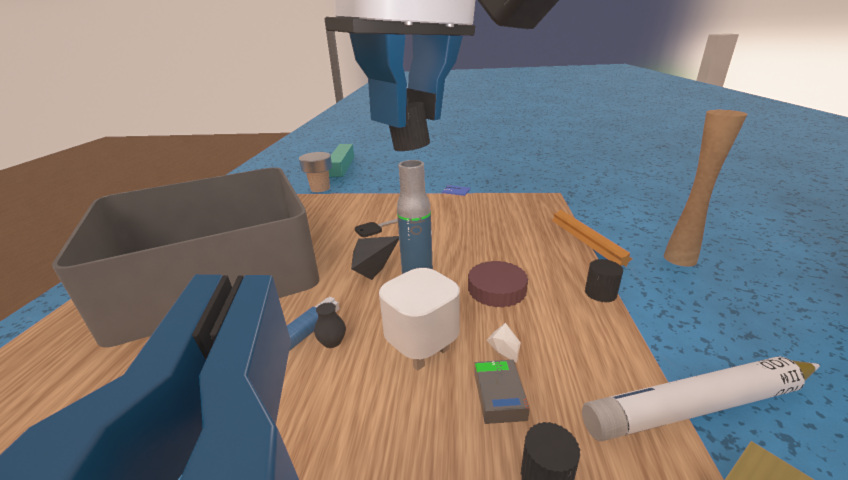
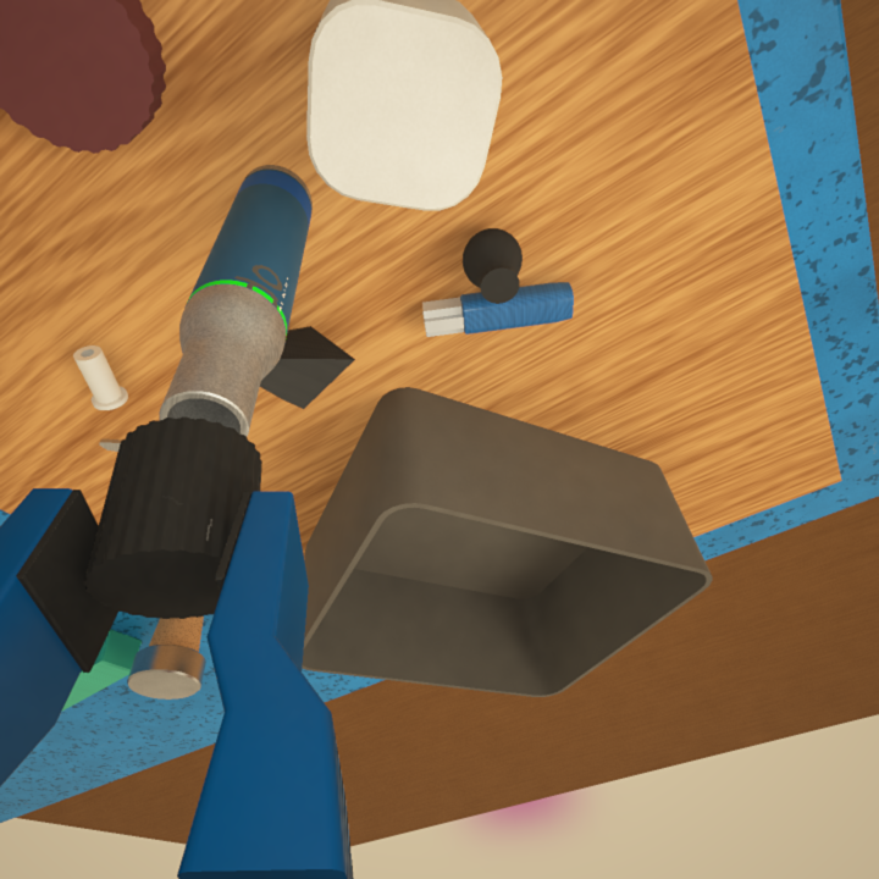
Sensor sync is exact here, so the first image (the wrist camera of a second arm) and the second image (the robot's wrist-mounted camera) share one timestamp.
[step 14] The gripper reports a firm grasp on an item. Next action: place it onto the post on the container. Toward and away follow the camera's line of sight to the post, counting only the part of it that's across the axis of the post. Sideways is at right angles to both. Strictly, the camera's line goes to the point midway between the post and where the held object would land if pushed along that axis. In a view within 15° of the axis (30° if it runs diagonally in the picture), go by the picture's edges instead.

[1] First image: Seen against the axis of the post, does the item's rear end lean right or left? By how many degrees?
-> 7.8° left
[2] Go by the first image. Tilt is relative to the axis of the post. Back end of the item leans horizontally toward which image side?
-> Left
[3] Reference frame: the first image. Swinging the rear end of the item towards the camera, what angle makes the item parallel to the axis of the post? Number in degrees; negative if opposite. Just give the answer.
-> 1.4
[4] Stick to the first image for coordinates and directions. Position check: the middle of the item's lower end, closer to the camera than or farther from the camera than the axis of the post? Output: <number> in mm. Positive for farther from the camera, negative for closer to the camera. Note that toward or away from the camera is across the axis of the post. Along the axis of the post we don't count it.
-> -3.2
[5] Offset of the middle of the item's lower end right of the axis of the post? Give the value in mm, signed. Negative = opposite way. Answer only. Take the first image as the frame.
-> 1.2
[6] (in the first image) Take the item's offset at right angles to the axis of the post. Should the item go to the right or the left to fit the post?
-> It should go to the left.
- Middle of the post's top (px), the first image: (411, 163)
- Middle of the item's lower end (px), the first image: (412, 145)
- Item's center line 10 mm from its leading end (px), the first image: (409, 130)
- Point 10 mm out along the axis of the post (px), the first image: (410, 148)
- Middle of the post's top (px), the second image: (204, 425)
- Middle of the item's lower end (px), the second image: (193, 460)
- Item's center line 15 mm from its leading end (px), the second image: (181, 534)
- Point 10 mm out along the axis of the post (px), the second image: (192, 461)
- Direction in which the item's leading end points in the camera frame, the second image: [-0.14, -0.77, 0.62]
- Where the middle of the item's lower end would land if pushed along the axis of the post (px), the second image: (208, 413)
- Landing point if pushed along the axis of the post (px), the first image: (413, 165)
